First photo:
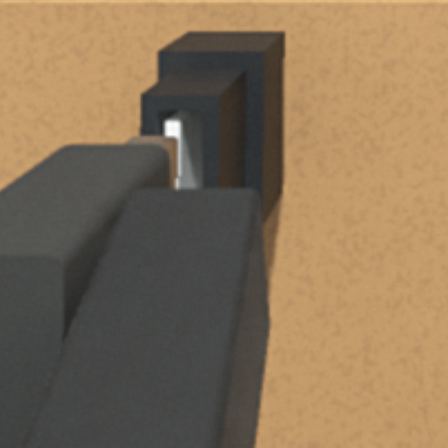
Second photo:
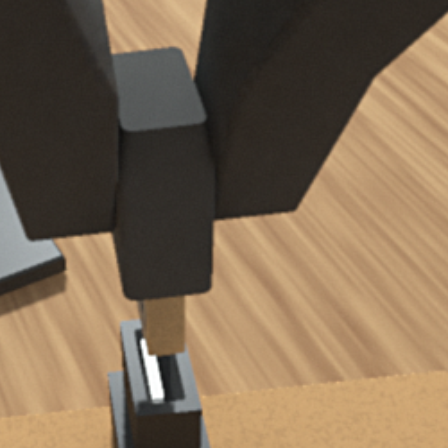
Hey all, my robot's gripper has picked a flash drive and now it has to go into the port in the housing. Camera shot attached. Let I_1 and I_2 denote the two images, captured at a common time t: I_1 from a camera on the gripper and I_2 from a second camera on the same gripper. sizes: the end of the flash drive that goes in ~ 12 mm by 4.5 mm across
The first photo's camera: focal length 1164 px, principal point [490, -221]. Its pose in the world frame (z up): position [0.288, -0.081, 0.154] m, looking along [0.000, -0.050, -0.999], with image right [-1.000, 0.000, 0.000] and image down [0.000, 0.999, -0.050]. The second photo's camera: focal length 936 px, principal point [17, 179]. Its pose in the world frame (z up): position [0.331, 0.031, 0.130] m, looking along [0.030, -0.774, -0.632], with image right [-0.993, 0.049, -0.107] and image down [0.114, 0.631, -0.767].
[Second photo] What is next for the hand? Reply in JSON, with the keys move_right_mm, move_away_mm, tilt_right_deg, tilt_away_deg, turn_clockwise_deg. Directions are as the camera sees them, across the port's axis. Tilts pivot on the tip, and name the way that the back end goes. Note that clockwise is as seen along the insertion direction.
{"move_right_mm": 0.0, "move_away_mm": 0.1, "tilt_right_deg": 0, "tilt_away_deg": 0, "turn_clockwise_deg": 0}
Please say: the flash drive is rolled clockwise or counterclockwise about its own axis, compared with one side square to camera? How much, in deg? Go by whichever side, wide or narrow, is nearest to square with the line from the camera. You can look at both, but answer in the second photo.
counterclockwise, 9 degrees
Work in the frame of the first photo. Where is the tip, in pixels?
[154, 200]
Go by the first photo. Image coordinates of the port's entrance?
[179, 172]
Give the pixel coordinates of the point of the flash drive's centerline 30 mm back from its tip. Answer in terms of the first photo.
[26, 336]
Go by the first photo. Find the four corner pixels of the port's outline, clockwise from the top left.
[156, 110], [203, 110], [202, 233], [154, 233]
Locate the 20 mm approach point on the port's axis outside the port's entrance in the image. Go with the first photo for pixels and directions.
[115, 240]
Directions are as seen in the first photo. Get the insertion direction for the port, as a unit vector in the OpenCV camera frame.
[0.00, 0.05, 1.00]
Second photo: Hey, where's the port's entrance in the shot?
[158, 363]
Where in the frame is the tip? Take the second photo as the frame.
[158, 318]
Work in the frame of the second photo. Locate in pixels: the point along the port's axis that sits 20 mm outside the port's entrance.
[156, 252]
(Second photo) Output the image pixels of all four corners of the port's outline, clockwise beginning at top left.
[133, 329], [169, 325], [186, 399], [147, 404]
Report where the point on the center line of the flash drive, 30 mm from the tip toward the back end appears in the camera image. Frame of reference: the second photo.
[154, 121]
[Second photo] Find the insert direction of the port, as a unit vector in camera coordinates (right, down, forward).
[0.11, 0.77, 0.63]
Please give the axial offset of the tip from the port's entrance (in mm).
8.7 mm
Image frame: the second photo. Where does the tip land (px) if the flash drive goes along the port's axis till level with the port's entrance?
[159, 364]
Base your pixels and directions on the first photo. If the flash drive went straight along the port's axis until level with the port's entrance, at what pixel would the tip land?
[179, 173]
